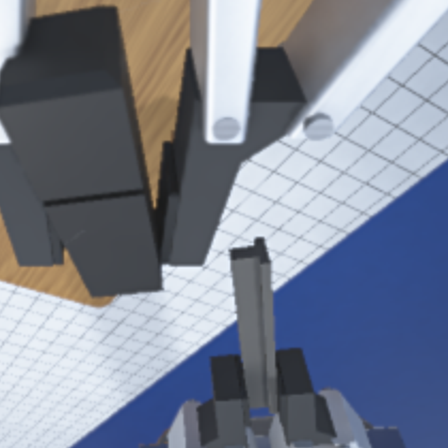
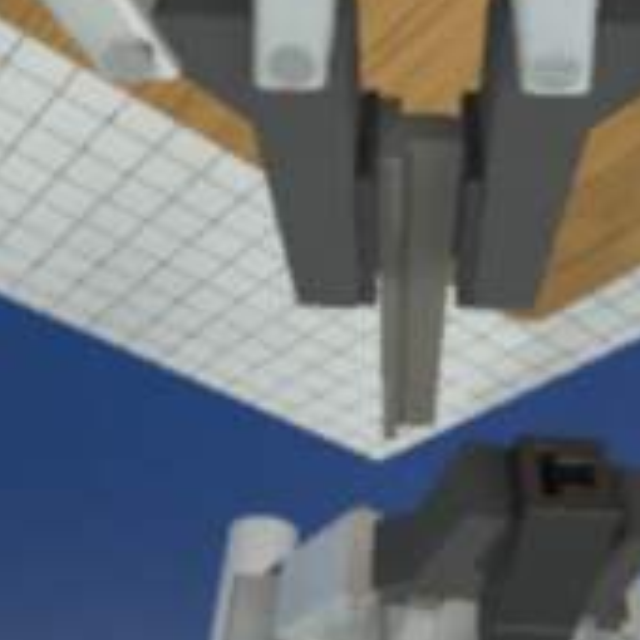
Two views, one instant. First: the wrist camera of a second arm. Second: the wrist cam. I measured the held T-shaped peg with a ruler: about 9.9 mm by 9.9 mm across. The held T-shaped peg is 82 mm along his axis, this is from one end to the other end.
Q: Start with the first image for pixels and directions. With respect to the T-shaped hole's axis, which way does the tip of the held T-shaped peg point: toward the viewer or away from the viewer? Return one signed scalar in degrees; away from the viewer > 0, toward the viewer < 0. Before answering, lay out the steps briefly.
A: Tip at (248,251)
50 mm back along its center line: (257,355)
If it were straight, that would be at (240,318)
The difference has a component of 38.9 px toward the viewer
At about 2.89 px/mm, that's 38.9 / 2.89 = 13.5 mm
Its tail end leans asin(13.5 / 50) = 16° that way, so its tip points away from the viewer
=> 16
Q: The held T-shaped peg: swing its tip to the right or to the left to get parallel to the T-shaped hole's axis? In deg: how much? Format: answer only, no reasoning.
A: Right, 4 degrees
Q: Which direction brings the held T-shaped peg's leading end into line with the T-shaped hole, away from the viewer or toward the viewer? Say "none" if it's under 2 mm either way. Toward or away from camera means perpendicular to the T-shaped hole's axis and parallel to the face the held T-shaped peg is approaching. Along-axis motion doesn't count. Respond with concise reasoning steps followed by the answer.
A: The first image: tip at (248,251), T-shaped hole at (125,262)
The second image: tip at (408,415), T-shaped hole at (567,472)
Let g be the gap along the axis, d the offset away from the first image's camera, and s the offset to the right in the first image
s ≈ 31.8 mm
In the first image it looks 7.3 mm out along the axis: 0.47 g - 0.85 d + 0.23 s = 7.3
In the second image it looks -0.7 mm out along the axis: 0.63 g + 0.71 d - 0.32 s = -0.7
Solving: g = 9.3 mm, d = 5.1 mm
=> Toward
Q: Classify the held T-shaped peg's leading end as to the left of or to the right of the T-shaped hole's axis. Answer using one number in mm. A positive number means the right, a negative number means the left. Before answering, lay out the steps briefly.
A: Tip at (248,251), T-shaped hole at (125,262)
Gap along the axis ≈ 9.1 mm
Pushed straight in, it lands at (250,234)
Its miss has a component of 126.6 px to the right
Scale that way ≈ 3.99 px/mm
Offset = 126.6 / 3.99 = 31.7 mm
=> 31.7
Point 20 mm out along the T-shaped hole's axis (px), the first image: (136,294)
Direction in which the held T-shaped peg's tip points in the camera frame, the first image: [-0.24, -0.73, -0.63]
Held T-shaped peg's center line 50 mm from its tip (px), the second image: (414,273)
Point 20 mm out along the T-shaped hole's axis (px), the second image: (588,404)
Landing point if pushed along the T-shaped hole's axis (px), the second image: (404,445)
